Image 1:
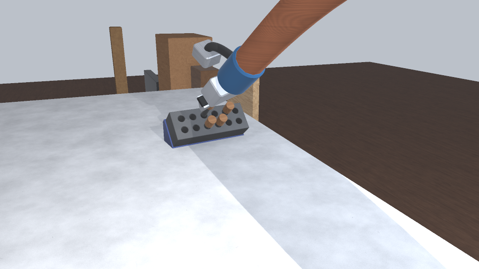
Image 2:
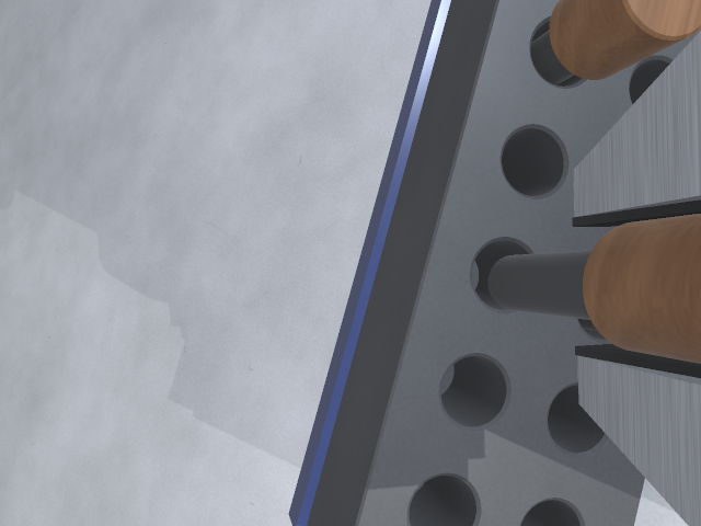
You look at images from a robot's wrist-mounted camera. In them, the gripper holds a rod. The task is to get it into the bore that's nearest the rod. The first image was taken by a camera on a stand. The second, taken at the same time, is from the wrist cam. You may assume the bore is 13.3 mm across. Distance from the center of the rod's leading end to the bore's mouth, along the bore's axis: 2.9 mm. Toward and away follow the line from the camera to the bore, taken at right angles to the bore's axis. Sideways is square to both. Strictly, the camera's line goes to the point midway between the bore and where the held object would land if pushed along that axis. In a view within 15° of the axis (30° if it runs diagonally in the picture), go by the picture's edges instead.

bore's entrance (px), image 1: (203, 115)
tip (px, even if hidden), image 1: (203, 114)
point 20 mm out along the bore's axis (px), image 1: (207, 110)
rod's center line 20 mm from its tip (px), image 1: (206, 109)
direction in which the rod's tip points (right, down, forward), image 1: [-0.38, 0.40, 0.83]
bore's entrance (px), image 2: (505, 275)
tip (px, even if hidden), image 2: (510, 282)
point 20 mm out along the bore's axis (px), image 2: (564, 275)
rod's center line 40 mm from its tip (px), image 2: (666, 287)
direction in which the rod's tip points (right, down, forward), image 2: [-0.22, 0.02, 0.98]
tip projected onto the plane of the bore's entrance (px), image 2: (503, 282)
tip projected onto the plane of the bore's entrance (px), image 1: (203, 115)

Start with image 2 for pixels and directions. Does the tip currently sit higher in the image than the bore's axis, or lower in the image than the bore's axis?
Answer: lower

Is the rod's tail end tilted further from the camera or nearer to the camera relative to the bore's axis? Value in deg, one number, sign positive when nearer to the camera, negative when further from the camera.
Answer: 0
